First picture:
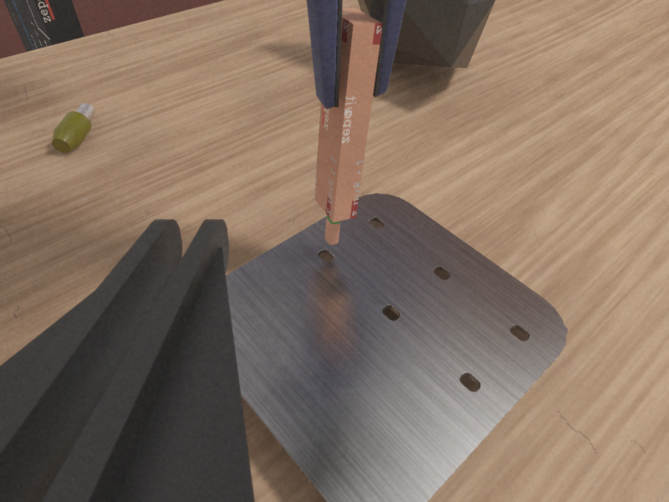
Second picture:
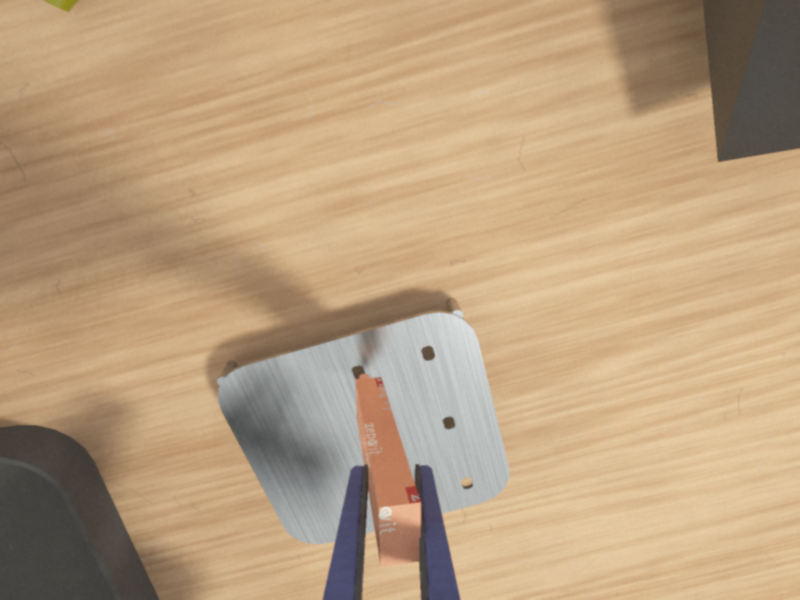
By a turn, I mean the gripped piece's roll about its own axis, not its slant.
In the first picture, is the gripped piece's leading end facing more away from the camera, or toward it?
away
